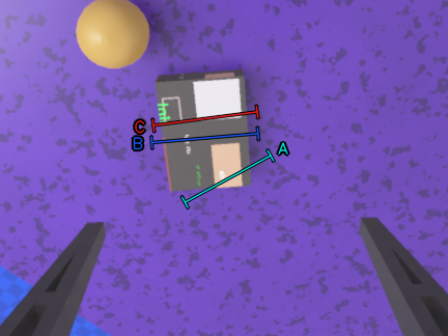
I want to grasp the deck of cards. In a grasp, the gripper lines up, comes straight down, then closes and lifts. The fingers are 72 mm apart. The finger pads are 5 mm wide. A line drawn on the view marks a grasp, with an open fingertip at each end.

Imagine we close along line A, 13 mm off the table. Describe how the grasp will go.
It slips out as the fingers close.
